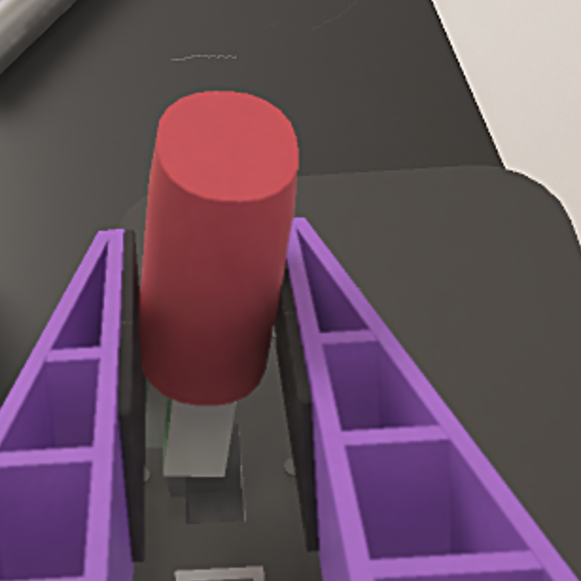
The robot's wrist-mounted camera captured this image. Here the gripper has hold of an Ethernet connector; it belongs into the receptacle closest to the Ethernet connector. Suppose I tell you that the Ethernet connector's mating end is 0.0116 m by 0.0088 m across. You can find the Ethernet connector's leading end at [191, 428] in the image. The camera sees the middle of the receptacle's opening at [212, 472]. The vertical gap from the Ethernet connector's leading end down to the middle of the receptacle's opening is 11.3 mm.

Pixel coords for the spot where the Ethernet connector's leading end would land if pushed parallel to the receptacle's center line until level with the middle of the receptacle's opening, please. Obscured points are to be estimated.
[196, 482]
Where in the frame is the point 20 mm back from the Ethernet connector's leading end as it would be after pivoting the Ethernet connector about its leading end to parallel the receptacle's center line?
[181, 318]
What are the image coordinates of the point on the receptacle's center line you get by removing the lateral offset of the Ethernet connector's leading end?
[208, 418]
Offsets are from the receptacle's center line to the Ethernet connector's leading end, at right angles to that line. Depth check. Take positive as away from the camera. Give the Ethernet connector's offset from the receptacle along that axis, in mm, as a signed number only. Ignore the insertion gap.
-1.0
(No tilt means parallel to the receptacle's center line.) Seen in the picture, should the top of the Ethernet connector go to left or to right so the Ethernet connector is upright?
left
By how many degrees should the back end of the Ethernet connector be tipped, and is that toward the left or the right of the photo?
7°, toward the left.
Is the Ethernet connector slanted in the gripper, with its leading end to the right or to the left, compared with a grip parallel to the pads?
Left
